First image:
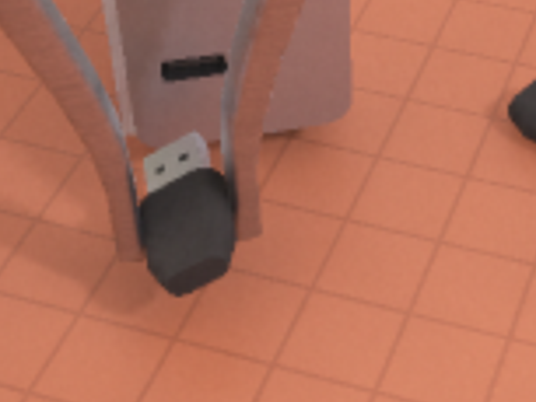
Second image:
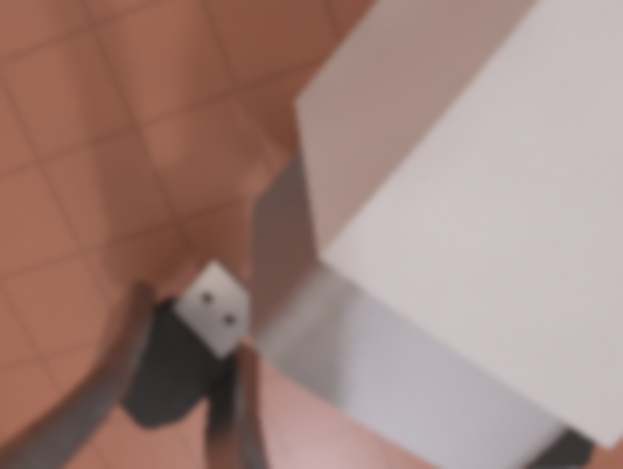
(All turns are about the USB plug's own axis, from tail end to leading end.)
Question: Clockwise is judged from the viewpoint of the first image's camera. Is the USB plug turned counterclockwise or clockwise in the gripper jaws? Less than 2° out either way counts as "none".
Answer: Counterclockwise
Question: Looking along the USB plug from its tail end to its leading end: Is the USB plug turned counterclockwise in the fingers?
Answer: Yes
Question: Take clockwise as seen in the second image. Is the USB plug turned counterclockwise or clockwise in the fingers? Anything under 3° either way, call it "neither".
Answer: Clockwise
